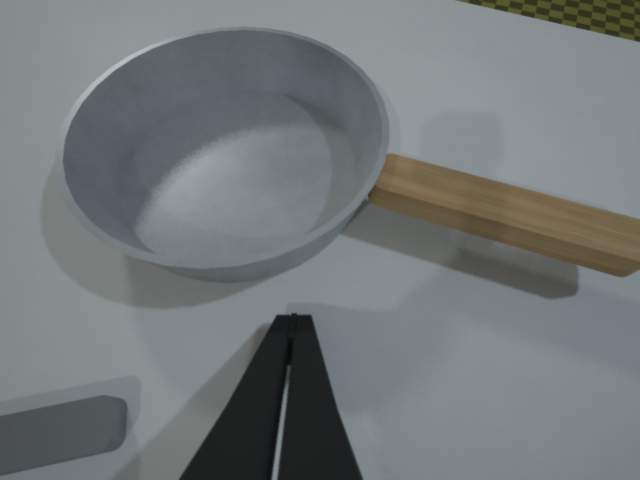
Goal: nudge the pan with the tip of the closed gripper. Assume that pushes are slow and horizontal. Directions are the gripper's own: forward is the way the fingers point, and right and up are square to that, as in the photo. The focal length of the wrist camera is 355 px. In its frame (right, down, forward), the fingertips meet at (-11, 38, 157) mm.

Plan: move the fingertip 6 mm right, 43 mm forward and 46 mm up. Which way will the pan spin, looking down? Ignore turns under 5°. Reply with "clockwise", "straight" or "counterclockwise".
counterclockwise
